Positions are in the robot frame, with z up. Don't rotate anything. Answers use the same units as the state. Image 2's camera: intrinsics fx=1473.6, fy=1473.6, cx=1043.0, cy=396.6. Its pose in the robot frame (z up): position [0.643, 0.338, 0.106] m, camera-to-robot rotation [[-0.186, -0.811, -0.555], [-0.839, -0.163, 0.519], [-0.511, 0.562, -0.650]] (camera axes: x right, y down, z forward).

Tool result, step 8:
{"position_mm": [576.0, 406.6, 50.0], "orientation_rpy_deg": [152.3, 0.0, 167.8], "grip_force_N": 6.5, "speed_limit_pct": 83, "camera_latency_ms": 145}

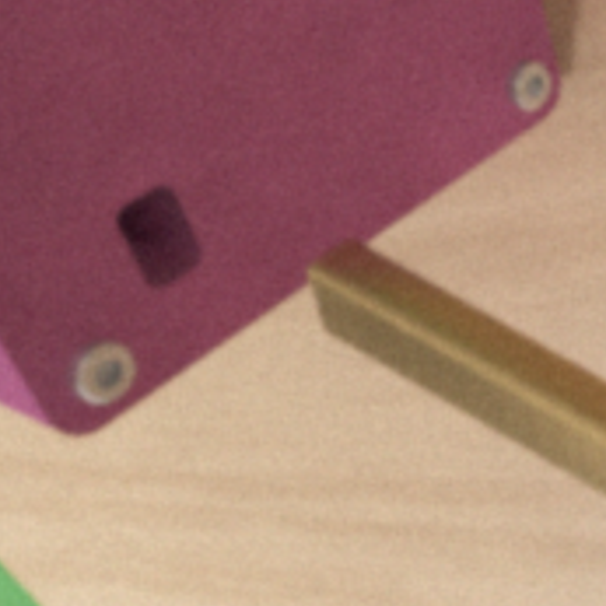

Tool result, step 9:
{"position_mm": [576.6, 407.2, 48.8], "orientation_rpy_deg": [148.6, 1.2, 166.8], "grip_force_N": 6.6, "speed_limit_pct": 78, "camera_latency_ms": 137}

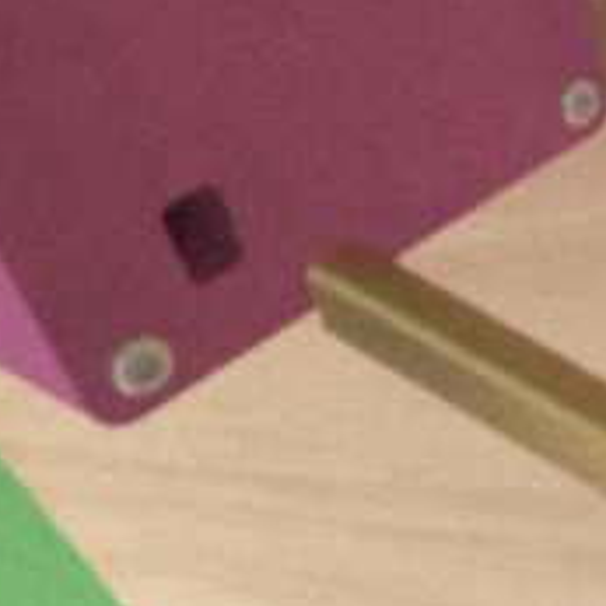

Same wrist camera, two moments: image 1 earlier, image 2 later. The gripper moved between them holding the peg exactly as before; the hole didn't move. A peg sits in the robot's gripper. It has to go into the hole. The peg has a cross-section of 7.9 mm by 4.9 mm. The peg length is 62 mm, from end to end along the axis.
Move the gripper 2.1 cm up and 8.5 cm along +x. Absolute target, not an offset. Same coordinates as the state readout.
[661.6, 407.2, 69.8]
